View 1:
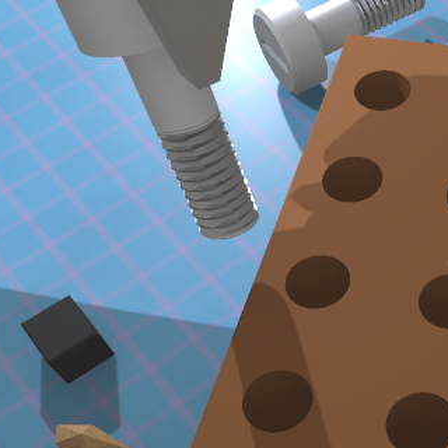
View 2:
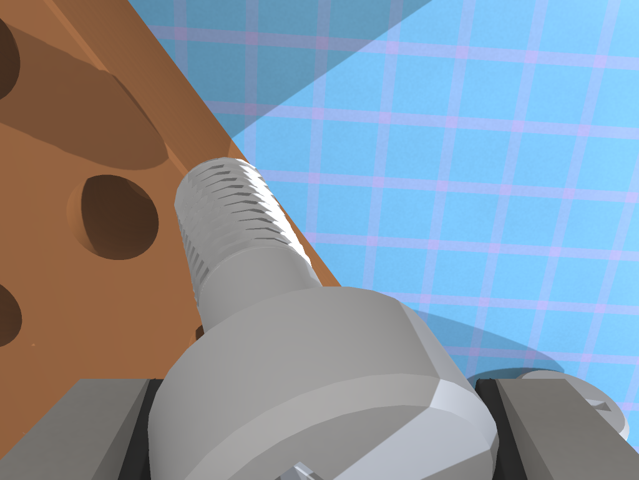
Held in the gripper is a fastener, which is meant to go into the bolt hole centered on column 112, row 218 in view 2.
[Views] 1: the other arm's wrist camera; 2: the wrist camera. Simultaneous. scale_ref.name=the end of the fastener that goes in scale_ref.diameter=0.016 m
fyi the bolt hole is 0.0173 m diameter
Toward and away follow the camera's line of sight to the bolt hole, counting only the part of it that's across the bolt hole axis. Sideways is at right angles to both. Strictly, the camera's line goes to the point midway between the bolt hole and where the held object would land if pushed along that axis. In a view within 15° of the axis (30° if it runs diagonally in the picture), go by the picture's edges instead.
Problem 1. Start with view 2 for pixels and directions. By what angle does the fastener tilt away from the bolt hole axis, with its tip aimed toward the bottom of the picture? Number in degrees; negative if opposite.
-8
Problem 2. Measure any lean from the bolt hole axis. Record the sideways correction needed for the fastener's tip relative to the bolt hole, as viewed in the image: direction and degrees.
Right, 18°
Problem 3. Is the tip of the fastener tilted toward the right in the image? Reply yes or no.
no
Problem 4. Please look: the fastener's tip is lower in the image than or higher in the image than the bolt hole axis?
Higher
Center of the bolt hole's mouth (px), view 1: (317, 281)
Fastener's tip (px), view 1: (230, 224)
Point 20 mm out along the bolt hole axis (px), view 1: (301, 231)
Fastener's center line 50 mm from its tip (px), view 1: (146, 19)
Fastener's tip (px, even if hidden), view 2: (222, 199)
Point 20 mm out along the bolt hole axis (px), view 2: (71, 264)
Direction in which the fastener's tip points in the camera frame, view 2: [-0.31, -0.50, 0.81]
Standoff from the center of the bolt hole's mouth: 11 mm
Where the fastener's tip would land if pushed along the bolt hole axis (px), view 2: (231, 180)
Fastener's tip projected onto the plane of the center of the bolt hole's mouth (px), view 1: (242, 250)
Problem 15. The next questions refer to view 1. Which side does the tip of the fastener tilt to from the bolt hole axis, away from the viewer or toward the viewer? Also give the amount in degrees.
Toward, 20°
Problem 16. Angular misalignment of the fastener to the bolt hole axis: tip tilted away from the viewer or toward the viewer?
Toward
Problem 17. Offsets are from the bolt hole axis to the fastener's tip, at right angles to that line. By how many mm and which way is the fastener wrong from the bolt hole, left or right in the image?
16 mm left
